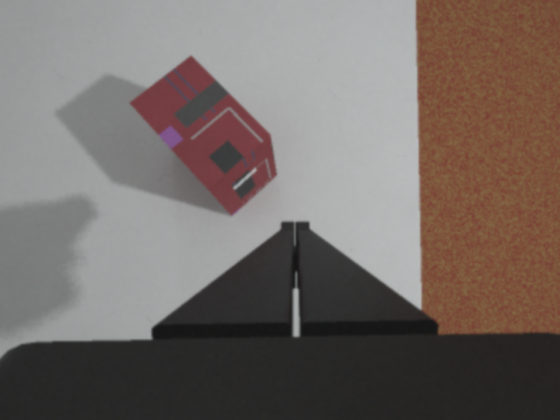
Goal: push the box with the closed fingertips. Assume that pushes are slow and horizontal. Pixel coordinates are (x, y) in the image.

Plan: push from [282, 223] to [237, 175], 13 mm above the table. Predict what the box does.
It slides along with almost no turn.
